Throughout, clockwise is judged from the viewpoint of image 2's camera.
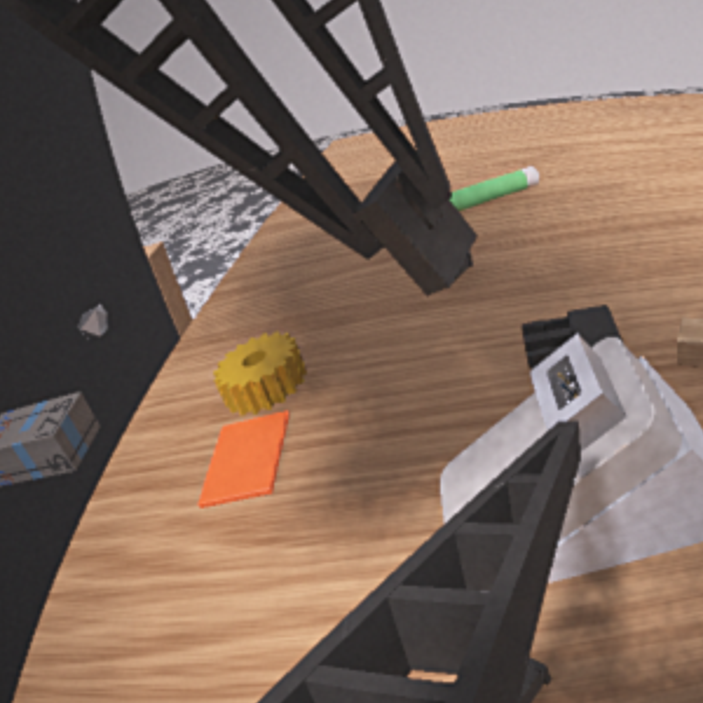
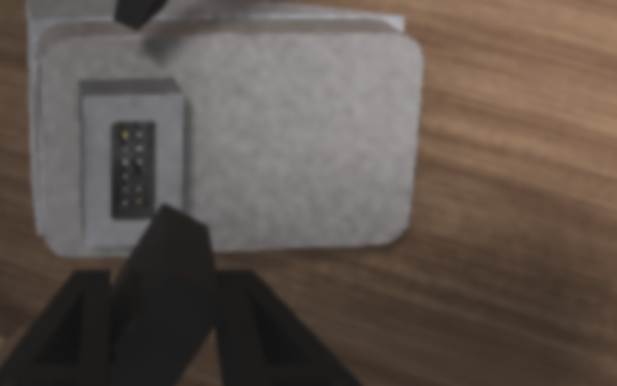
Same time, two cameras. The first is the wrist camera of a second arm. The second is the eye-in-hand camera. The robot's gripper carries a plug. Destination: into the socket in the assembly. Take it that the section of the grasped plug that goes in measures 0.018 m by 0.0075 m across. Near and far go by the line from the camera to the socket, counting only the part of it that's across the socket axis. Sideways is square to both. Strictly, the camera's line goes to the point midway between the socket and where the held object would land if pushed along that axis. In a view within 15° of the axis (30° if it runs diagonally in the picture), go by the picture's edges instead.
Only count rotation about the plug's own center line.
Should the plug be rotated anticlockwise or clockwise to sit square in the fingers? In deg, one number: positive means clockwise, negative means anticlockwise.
-30
